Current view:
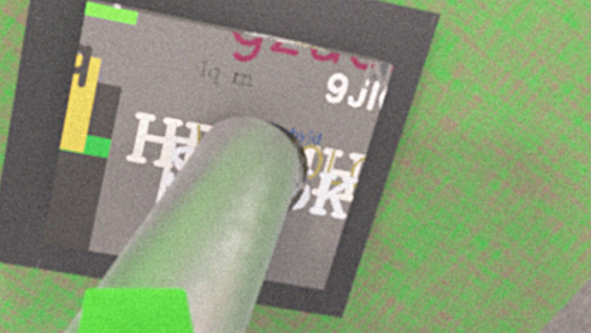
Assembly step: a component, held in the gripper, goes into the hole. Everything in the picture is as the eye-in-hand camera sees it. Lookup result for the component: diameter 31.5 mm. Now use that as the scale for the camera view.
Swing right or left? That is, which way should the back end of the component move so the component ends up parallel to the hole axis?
Right

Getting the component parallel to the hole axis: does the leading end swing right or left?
Left

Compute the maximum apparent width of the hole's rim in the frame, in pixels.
114 px

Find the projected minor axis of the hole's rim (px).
104 px

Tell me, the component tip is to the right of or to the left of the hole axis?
Left

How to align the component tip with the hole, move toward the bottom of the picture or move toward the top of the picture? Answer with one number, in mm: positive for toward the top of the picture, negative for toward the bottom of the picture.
-6.8

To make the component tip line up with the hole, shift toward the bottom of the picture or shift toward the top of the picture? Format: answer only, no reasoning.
Down

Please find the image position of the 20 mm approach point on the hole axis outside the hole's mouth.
(268, 198)

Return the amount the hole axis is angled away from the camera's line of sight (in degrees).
24°

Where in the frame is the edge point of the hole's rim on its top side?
(255, 120)

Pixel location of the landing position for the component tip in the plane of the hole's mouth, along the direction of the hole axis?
(242, 155)

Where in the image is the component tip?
(247, 163)

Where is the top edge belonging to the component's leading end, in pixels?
(248, 116)

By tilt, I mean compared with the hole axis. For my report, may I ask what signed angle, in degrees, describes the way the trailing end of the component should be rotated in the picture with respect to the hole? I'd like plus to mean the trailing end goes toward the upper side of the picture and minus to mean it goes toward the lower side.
+10°

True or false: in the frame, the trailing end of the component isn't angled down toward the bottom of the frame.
False

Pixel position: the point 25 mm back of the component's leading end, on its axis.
(225, 205)
